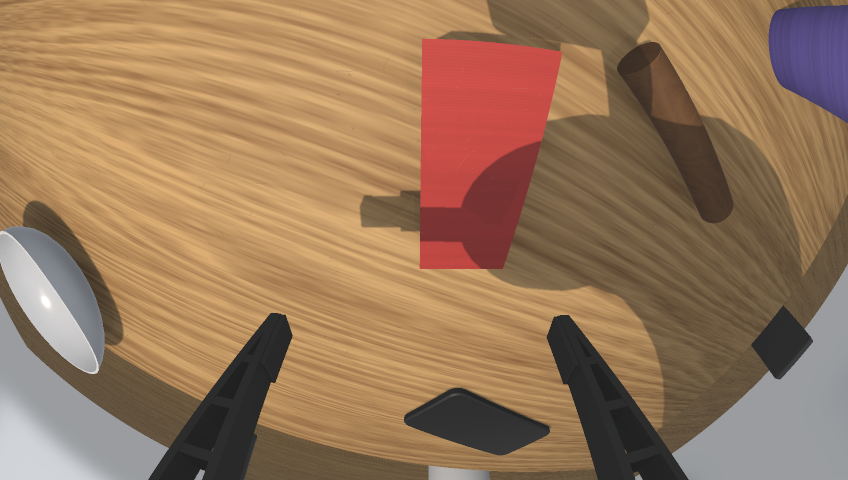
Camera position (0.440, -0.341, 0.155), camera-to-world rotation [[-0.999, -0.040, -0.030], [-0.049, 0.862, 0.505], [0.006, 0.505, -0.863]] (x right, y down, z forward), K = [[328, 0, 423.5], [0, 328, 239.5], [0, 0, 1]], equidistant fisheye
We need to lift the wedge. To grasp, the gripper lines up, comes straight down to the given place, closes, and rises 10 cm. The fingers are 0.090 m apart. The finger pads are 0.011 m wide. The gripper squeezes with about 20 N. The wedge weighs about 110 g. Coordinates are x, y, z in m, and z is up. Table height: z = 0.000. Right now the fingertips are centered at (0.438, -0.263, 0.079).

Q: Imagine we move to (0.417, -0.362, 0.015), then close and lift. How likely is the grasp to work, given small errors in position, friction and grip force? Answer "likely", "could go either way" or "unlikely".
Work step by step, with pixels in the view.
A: Open fingertips: (370, 21) and (582, 38)
Their height above the table: 0.015 m
Way in: clear.
Between the pads: nothing. They close 0.005 m to the side of it.
Answer: unlikely
